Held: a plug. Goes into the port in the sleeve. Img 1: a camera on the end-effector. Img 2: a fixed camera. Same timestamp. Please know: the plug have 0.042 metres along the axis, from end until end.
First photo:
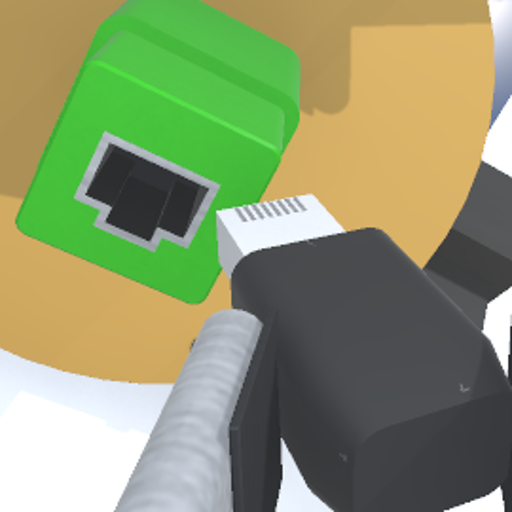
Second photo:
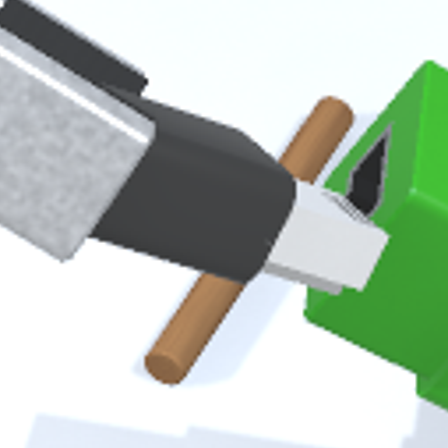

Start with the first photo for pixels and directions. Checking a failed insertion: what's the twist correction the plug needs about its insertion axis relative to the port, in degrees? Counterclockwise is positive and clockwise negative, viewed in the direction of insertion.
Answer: -28.6°
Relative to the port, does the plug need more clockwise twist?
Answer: Yes.
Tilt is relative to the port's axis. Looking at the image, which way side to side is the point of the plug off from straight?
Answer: Left
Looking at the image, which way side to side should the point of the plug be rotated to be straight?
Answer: Right
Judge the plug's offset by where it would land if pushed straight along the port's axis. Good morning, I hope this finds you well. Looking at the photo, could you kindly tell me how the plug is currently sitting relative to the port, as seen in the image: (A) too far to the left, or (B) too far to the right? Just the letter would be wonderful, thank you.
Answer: B
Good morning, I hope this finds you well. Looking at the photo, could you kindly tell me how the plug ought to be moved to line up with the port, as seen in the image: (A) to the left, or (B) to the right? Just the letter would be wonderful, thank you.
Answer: A
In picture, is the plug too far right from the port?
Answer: Yes
